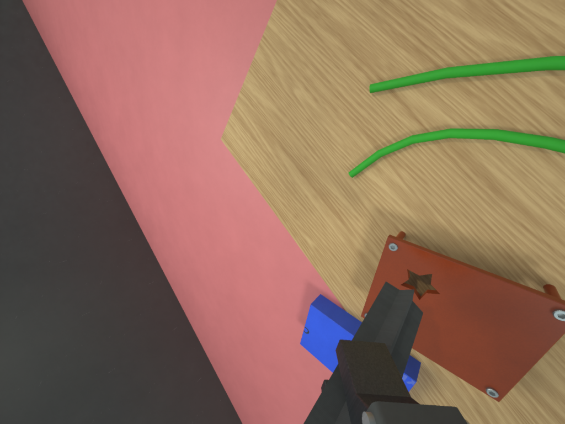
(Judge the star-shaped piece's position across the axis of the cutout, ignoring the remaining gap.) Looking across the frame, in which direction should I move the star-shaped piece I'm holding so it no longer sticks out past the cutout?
To the right.
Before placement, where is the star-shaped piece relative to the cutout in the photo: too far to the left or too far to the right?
It's too far to the left.
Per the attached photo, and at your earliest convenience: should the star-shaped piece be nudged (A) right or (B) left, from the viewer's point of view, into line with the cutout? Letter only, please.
A
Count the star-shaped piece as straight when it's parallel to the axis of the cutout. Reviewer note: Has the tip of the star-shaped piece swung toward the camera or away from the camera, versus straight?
The tip has swung 6° toward the camera.
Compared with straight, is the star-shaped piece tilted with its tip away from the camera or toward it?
It's tilted with its tip toward the camera.
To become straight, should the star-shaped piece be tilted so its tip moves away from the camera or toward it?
It should be tilted so its tip moves away from the camera.
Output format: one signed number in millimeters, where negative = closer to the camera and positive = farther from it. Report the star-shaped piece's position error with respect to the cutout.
-10
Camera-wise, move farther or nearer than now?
Farther
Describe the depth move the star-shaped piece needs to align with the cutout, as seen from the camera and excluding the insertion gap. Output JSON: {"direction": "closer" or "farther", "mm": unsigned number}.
{"direction": "farther", "mm": 10}
